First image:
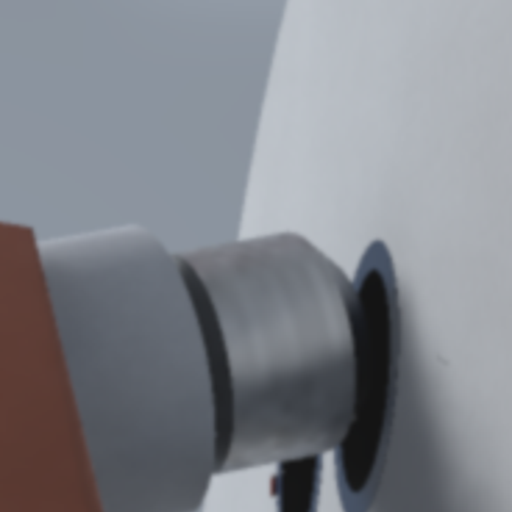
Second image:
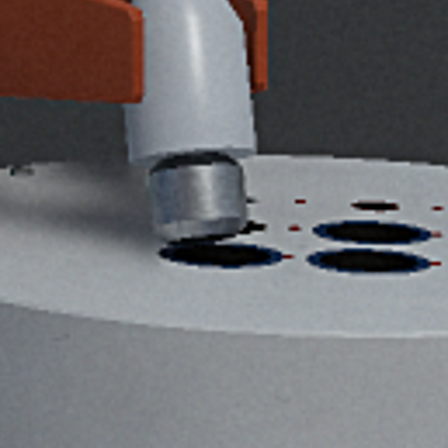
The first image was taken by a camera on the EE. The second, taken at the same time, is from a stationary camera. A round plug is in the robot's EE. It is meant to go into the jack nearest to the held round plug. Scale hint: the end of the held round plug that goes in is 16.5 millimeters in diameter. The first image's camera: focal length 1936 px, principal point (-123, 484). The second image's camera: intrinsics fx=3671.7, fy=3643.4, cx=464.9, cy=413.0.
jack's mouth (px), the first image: (364, 381)
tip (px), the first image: (334, 336)
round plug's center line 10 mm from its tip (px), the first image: (207, 361)
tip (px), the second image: (201, 239)
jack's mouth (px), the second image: (221, 255)
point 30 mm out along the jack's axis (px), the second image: (226, 80)
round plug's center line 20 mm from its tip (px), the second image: (189, 123)
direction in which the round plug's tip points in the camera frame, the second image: [0.11, 0.99, -0.06]
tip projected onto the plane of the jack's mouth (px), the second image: (201, 256)
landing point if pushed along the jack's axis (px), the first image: (375, 339)
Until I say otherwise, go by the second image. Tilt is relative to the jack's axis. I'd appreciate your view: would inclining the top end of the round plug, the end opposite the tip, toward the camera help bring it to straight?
Yes
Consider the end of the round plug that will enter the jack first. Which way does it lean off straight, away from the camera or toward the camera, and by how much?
Toward the camera, 18°
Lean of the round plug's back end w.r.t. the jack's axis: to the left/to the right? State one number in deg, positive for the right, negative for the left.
-7
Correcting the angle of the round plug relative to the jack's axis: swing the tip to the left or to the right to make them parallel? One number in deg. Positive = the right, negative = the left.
-7
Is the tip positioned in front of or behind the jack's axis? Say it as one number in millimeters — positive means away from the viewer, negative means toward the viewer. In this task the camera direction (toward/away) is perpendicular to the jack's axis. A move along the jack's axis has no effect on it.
-2.1
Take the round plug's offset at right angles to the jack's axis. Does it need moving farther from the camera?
Yes.
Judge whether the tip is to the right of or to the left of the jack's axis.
left
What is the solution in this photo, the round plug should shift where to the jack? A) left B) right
B
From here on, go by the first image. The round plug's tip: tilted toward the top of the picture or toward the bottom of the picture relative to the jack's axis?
up
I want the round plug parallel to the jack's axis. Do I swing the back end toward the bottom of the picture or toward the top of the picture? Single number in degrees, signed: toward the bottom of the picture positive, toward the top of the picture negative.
-14
